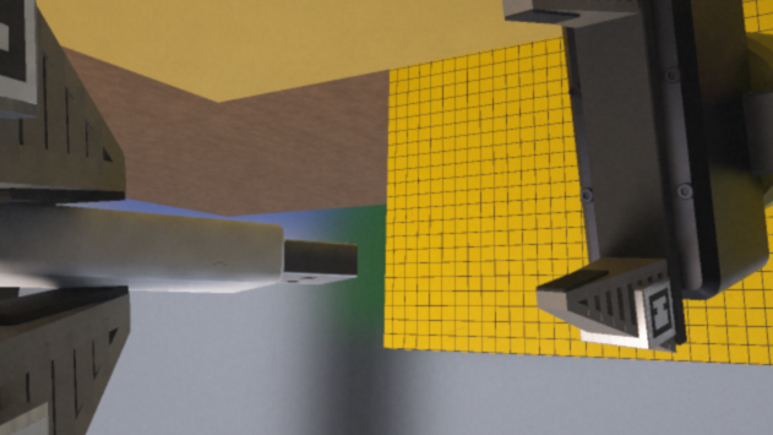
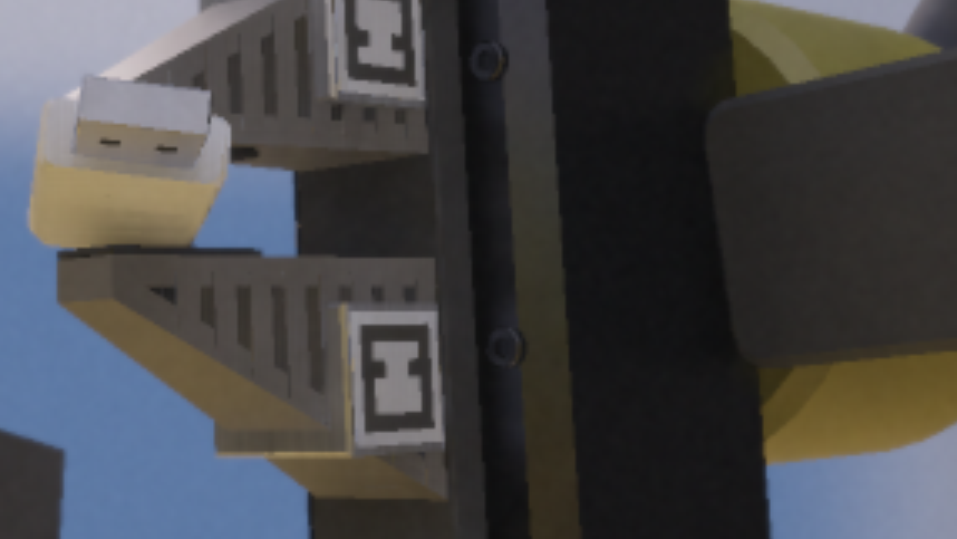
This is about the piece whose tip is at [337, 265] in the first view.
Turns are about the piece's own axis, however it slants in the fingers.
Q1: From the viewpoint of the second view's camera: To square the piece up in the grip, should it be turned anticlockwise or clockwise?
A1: Anticlockwise

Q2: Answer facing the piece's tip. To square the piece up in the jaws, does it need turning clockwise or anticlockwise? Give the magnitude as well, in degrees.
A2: Anticlockwise, 9°
